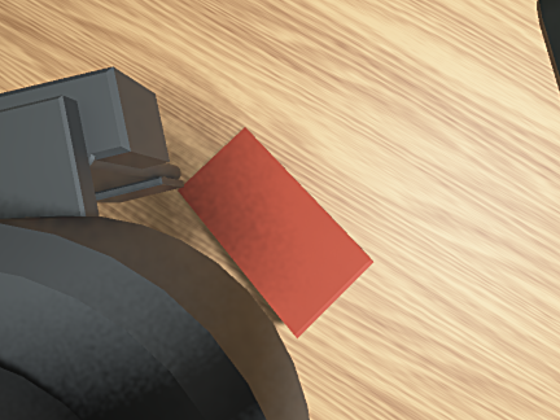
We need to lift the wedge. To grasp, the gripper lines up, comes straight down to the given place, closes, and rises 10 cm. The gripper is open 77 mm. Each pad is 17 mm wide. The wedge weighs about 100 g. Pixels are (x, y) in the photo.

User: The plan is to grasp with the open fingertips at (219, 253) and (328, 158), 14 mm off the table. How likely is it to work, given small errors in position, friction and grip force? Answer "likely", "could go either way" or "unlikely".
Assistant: likely
